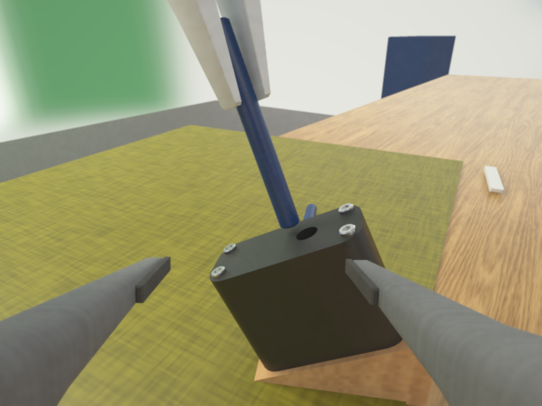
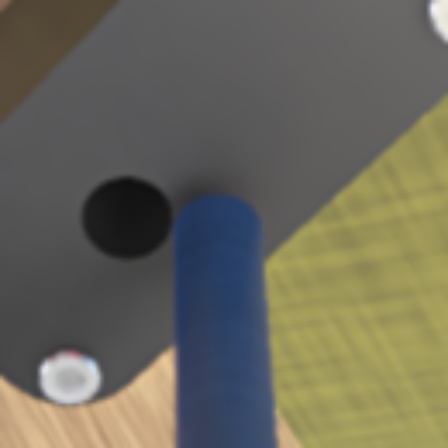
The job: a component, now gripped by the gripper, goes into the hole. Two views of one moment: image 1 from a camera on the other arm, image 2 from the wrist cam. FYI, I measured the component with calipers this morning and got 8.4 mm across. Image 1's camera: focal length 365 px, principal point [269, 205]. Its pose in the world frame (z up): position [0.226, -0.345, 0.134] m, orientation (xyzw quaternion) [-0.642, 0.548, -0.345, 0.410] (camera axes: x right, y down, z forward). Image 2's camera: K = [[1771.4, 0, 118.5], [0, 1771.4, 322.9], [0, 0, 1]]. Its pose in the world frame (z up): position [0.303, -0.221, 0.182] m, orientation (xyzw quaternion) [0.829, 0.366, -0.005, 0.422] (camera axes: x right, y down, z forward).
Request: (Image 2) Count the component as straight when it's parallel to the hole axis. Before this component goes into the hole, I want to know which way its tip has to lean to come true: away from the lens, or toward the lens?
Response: Away from the lens
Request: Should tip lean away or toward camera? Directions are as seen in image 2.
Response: away
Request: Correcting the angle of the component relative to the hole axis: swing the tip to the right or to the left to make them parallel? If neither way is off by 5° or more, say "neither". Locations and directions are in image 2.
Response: neither
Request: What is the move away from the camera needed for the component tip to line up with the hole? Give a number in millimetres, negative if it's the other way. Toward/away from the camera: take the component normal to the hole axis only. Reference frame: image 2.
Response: 0.4
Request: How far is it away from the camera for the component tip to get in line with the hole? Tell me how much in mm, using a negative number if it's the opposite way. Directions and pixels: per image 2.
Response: 0.4
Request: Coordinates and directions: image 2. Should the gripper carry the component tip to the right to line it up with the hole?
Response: No
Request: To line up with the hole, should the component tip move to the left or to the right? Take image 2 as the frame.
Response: Left
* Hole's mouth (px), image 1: [306, 233]
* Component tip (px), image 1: [290, 224]
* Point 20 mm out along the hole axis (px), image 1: [285, 189]
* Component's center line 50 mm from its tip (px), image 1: [246, 103]
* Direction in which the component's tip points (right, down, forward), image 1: [0.33, 0.90, 0.27]
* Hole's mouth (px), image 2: [127, 218]
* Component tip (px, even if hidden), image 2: [218, 227]
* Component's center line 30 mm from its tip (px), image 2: [225, 421]
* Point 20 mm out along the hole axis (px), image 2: [121, 313]
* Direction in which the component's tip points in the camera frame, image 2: [0.03, -0.57, 0.82]
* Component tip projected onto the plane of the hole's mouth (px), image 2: [217, 214]
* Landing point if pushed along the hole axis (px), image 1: [293, 230]
